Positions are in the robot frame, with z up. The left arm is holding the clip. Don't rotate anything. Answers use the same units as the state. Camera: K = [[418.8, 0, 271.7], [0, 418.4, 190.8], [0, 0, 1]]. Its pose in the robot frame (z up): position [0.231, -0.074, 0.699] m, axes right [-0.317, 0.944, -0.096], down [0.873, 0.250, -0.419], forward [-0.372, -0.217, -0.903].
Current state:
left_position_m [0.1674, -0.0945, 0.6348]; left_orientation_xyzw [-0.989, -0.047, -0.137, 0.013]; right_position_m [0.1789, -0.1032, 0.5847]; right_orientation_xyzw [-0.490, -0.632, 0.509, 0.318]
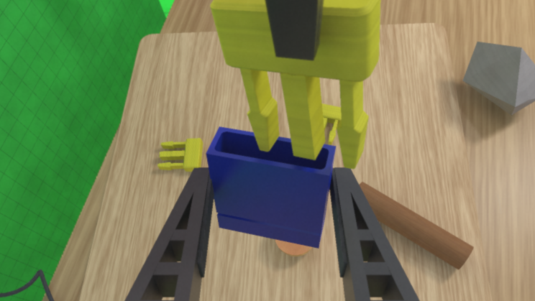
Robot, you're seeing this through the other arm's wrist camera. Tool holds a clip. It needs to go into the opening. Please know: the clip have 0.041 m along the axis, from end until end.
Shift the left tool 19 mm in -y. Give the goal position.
[0.1674, -0.1135, 0.6348]
